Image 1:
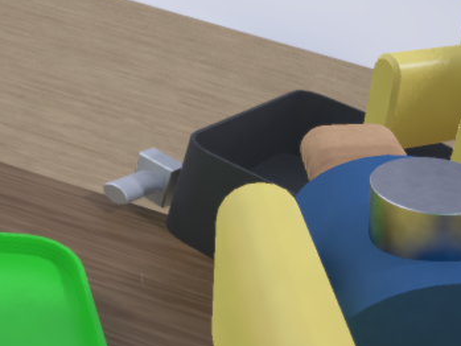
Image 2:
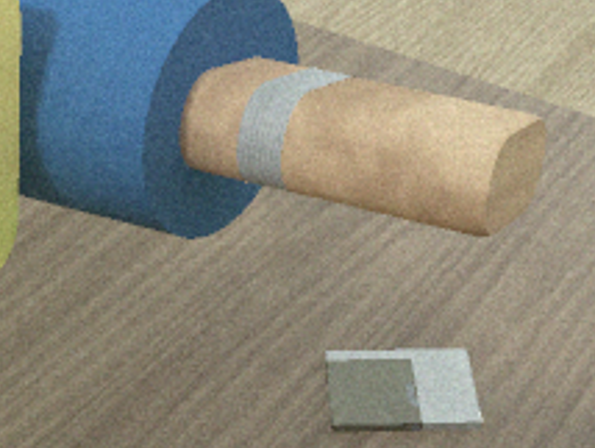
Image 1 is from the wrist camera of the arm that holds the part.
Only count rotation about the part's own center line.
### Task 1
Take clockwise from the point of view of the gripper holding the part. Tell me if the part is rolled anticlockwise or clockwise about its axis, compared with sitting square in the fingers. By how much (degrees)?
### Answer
5 degrees anticlockwise

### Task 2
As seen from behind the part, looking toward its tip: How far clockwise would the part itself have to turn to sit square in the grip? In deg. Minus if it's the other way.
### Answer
5

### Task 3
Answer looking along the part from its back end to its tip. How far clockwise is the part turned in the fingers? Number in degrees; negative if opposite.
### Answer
-5

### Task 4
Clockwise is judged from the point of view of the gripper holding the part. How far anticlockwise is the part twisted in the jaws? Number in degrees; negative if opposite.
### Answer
5
